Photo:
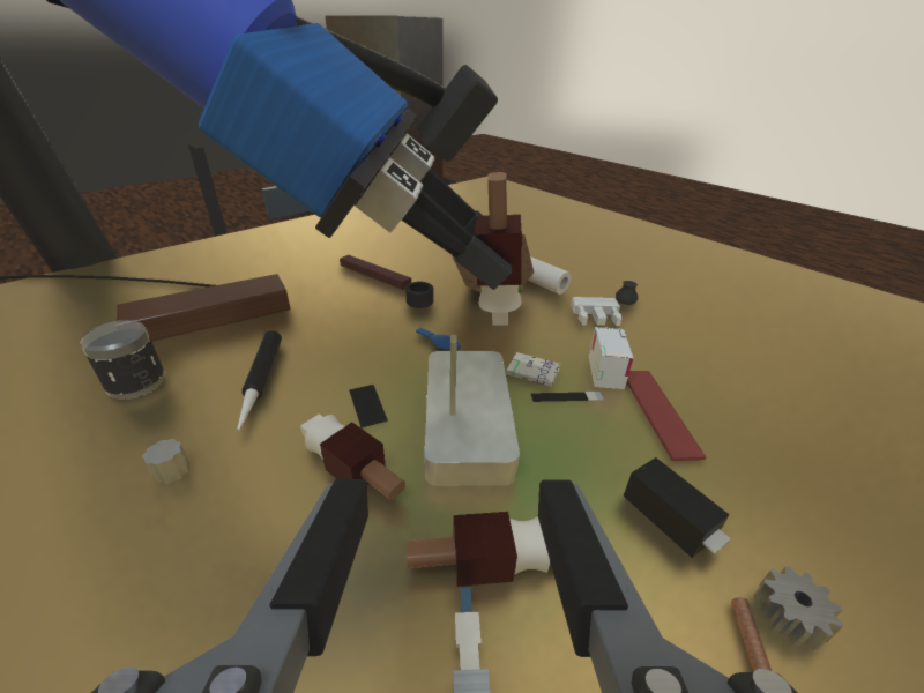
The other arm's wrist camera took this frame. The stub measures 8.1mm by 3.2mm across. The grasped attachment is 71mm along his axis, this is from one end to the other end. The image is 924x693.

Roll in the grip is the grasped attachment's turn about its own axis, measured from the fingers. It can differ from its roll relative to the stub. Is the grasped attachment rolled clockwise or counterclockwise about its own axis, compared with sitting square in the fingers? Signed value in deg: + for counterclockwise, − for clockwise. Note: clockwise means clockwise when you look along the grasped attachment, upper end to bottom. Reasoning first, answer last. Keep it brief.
Across its bottom, its midline runs from [492, 318] to [508, 318]
Square in the fingers, that would run from [492, 318] to [508, 318]
So it's rolled about 0°
=> 0
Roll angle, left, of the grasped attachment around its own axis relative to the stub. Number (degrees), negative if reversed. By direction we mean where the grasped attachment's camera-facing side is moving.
6
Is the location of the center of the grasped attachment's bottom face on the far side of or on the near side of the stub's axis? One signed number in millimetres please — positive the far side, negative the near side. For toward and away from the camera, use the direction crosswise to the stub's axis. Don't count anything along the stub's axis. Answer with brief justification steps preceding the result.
Bottom at [500, 318], stub at [453, 338]
Gap along the axis ≈ 10.6 mm
Pushed straight on, it lands at [498, 335]
Its miss has a component of 5.5 px to the far side
Scale that way ≈ 1.06 px/mm
Offset = 5.5 / 1.06 = 5.2 mm
=> 5.2
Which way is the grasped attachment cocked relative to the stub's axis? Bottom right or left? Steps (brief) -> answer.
Bottom at [500, 318]
50 mm back along its center line: [498, 224]
If it were straight, that would be at [508, 222]
The difference has a component of 10.2 px left
At about 2.24 px/mm, that's 10.2 / 2.24 = 4.6 mm
Its upper end leans asin(4.6 / 50) = 5° that way, so its bottom points right
=> Right
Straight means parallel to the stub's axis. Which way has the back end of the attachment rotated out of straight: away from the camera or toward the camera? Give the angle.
Toward the camera, 3°
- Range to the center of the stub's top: 23.6 cm
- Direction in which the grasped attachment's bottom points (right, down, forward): [0.07, 0.80, 0.60]
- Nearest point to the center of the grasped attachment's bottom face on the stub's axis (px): [453, 321]
